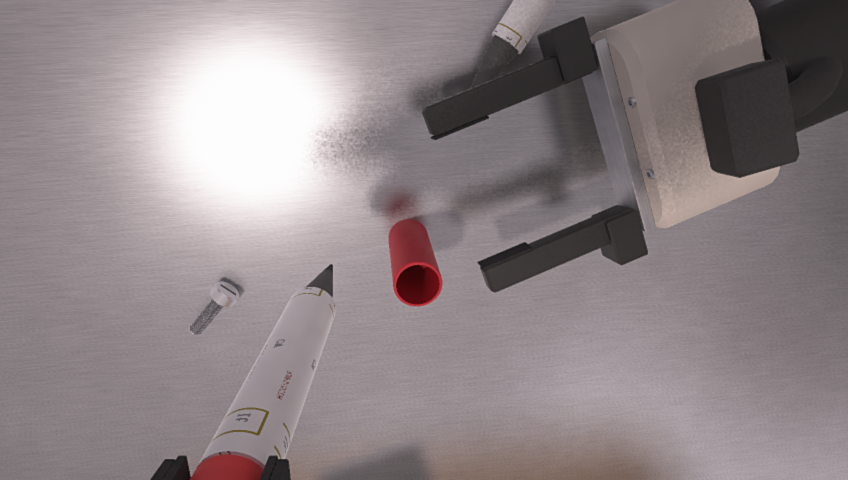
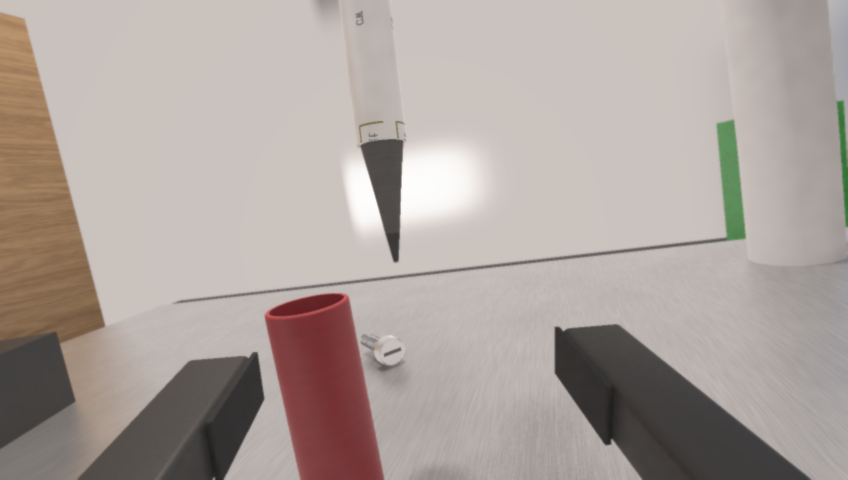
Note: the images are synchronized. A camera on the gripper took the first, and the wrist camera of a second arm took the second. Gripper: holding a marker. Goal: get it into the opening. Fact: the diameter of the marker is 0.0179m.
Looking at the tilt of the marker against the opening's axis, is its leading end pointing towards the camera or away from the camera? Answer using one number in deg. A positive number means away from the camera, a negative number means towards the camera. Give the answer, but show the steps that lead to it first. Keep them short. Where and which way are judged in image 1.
Leading end at (331, 265)
50 mm back along its center line: (308, 317)
If it were straight, that would be at (322, 319)
The difference has a component of 2.5 px towards the camera
At about 2.4 px/mm, that's 2.5 / 2.4 = 1.0 mm
Its tail end leans asin(1.0 / 50) = 1° that way, so its leading end points away from the camera
Final answer: 1

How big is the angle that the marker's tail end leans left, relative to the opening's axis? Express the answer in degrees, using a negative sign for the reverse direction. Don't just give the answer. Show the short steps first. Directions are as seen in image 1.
Leading end at (331, 265)
50 mm back along its center line: (308, 317)
If it were straight, that would be at (322, 319)
The difference has a component of 14.0 px left
At about 2.76 px/mm, that's 14.0 / 2.76 = 5.1 mm
Its tail end leans asin(5.1 / 50) = 6° that way, so its leading end points right
Final answer: 6

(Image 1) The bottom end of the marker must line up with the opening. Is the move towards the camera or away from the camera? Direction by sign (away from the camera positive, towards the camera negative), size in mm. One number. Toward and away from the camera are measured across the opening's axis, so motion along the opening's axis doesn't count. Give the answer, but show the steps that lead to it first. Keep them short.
Image 1: leading end at (331, 265), opening at (418, 284)
Image 2: leading end at (396, 262), opening at (307, 304)
Let g be the gap along the axis, d the offset away from image 1's camera, and s the offset to the right in image 1
s ≈ -40.3 mm
In image 1 it looks -16.8 mm out along the axis: 0.44 g + 0.88 d + 0.17 s = -16.8
In image 2 it looks 7.5 mm out along the axis: 0.98 g + 0.12 d - 0.17 s = 7.5
Solving: g = 2.2 mm, d = -12.4 mm
Final answer: 12.4

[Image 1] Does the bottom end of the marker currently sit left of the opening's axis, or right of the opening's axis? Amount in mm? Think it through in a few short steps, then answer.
Leading end at (331, 265), opening at (418, 284)
Gap along the axis ≈ 2.1 mm
Pushed straight in, it lands at (331, 264)
Its miss has a component of 85.7 px left
Scale that way ≈ 2.13 px/mm
Offset = 85.7 / 2.13 = 40.2 mm
Final answer: Left, 40.2 mm
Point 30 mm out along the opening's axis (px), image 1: (424, 315)
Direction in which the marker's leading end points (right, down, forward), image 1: [0.00, -0.33, 0.94]
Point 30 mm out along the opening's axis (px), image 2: (285, 200)
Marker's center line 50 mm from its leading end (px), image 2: (379, 122)
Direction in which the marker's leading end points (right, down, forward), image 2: [0.12, 0.99, 0.03]
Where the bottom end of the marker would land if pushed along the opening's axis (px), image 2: (397, 268)

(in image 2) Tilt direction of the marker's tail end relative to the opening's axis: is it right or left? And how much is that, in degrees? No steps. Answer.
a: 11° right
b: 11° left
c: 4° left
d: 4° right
d

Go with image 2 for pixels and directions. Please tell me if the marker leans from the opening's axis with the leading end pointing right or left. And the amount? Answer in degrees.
Left, 4°
